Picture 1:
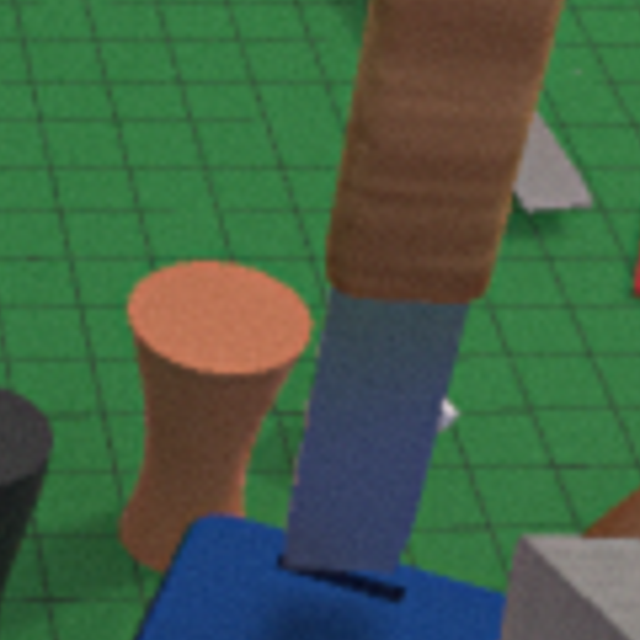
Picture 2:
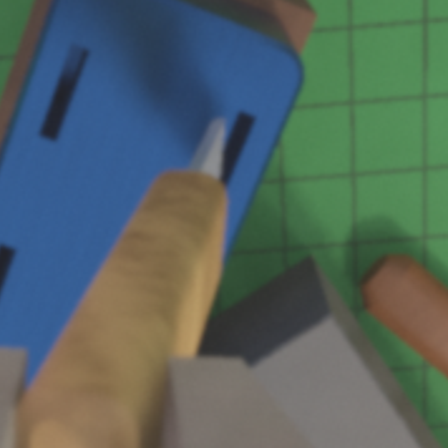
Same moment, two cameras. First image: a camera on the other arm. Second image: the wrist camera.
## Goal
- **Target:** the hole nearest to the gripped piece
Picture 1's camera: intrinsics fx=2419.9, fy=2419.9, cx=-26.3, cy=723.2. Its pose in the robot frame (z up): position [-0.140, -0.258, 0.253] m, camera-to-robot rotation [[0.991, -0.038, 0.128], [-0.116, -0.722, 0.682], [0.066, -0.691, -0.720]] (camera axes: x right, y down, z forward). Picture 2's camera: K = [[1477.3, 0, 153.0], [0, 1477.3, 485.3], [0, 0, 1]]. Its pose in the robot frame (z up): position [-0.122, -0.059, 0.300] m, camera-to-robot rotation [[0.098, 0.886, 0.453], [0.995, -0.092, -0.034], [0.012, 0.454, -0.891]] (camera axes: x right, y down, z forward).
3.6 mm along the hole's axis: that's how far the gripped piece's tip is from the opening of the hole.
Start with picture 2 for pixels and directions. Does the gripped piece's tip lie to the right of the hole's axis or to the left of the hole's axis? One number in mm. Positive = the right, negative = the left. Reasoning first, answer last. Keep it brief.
Tip at [218, 158], hole at [229, 158]
Gap along the axis ≈ 3.6 mm
Pushed straight in, it lands at [217, 152]
Its miss has a component of 12.0 px to the left
Scale that way ≈ 6.02 px/mm
Offset = 12.0 / 6.02 = 2.0 mm
Final answer: -2.0
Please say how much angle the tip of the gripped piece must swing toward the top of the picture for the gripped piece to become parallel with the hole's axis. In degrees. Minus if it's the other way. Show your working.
Tip at [218, 158]
50 mm back along its center line: [184, 235]
If it were straight, that would be at [237, 254]
The difference has a component of 18.1 px toward the top of the picture
At about 7.25 px/mm, that's 18.1 / 7.25 = 2.5 mm
Its back end leans asin(2.5 / 50) = 3° that way, so its tip points toward the bottom of the picture
Final answer: 3
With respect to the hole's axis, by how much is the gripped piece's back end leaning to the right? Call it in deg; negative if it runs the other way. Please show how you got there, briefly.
Tip at [218, 158]
50 mm back along its center line: [184, 235]
If it were straight, that would be at [237, 254]
The difference has a component of 53.5 px to the left
At about 7.5 px/mm, that's 53.5 / 7.5 = 7.1 mm
Its back end leans asin(7.1 / 50) = 8° that way, so its tip points to the right
Final answer: -8
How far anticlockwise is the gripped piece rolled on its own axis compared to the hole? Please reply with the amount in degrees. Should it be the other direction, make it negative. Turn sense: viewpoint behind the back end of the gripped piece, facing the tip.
17
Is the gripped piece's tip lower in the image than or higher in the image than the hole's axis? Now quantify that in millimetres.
1.0 mm higher
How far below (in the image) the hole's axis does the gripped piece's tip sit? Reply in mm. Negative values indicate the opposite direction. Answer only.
-1.0
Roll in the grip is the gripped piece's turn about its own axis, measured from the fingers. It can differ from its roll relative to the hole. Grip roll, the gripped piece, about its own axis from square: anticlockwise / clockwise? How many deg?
1° clockwise
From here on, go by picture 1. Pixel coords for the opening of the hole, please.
[340, 578]
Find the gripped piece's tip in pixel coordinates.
[339, 566]
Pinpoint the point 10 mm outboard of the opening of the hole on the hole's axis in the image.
[354, 516]
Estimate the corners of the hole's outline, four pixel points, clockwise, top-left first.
[280, 551], [406, 588], [400, 605], [273, 567]
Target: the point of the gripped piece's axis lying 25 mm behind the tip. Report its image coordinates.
[371, 424]
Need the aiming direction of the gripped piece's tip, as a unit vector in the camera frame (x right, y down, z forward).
[-0.02, 0.58, 0.81]
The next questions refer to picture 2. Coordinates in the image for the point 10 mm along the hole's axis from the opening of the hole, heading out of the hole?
[232, 174]
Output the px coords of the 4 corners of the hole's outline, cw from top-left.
[239, 110], [257, 117], [219, 205], [201, 198]
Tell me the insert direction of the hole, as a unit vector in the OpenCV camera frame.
[-0.01, -0.45, 0.89]
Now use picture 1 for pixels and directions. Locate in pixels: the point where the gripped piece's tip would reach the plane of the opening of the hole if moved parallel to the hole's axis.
[334, 589]
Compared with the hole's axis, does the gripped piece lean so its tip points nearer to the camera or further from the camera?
Further
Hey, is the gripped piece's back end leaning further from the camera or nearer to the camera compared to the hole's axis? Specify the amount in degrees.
9° nearer
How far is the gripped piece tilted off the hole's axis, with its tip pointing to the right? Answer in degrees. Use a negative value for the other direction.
1
